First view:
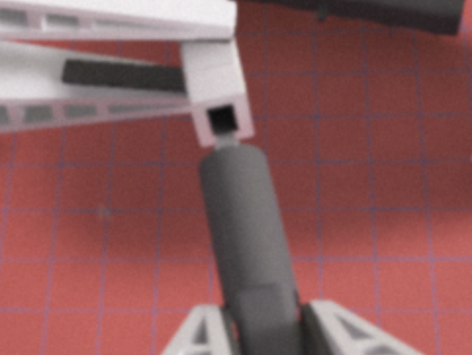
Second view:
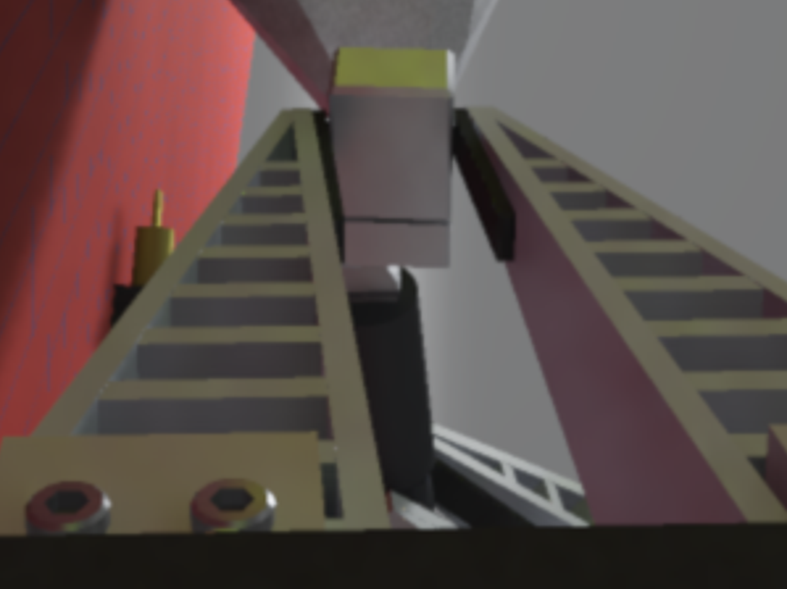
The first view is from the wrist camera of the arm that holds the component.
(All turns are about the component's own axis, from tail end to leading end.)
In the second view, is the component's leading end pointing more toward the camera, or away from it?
Toward

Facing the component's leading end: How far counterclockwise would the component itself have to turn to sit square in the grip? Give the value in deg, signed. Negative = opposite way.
10
